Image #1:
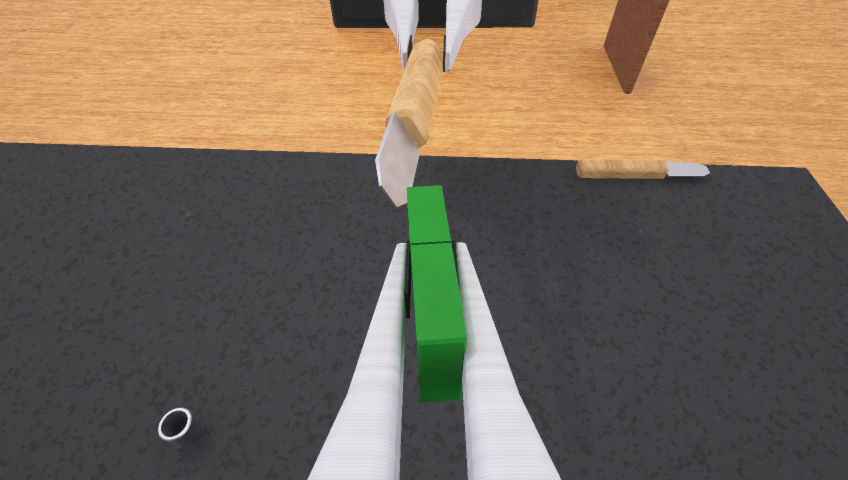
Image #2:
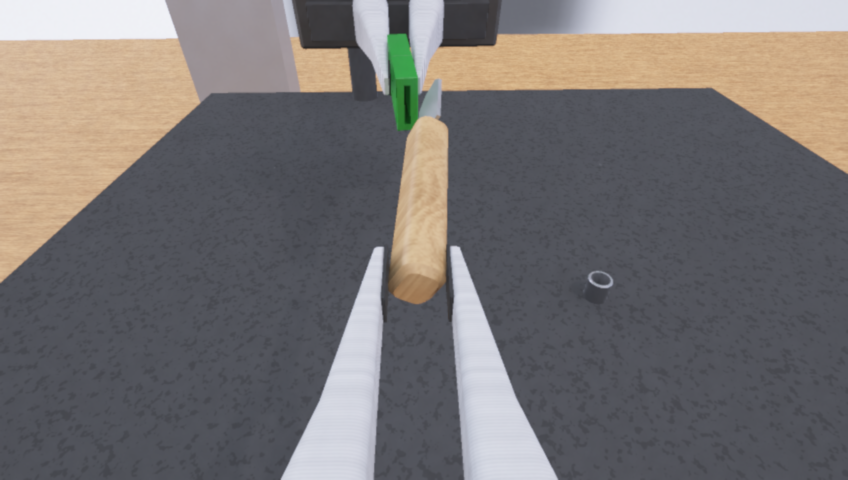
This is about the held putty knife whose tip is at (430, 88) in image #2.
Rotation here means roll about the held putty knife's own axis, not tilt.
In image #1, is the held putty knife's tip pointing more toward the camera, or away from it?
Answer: Toward

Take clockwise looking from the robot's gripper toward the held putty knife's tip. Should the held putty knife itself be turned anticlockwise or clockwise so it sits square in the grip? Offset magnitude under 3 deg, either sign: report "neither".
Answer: Anticlockwise
